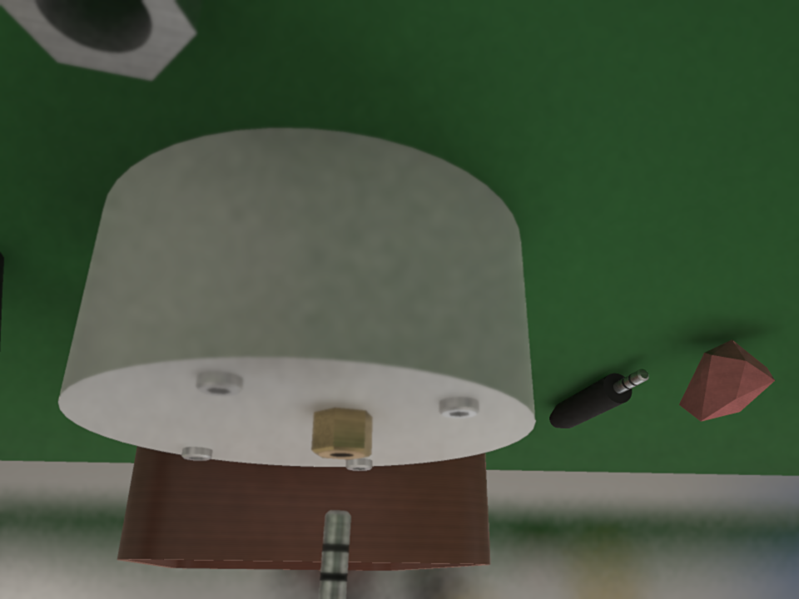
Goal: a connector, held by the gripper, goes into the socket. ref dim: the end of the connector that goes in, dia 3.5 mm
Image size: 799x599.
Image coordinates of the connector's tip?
(338, 511)

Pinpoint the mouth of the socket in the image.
(341, 454)

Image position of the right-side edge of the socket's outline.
(353, 455)

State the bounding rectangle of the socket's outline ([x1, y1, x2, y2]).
[329, 452, 353, 457]

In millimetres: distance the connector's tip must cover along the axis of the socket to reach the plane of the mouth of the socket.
9.0 mm

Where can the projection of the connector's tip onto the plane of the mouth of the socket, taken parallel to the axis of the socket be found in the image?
(341, 444)

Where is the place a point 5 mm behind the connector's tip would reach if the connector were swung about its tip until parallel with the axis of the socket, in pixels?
(336, 550)

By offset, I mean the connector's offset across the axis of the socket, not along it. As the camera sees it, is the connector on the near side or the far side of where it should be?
the near side

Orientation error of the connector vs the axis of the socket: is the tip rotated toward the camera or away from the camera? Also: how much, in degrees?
0°

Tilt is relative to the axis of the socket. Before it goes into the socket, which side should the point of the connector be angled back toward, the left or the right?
It should be angled back toward the left.

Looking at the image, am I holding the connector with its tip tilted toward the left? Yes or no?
No
